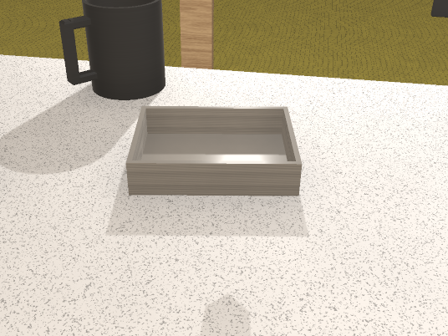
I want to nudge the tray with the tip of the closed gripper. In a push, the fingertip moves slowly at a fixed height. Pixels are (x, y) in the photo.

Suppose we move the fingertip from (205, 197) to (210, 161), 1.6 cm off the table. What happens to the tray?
It slides along with almost no turn.
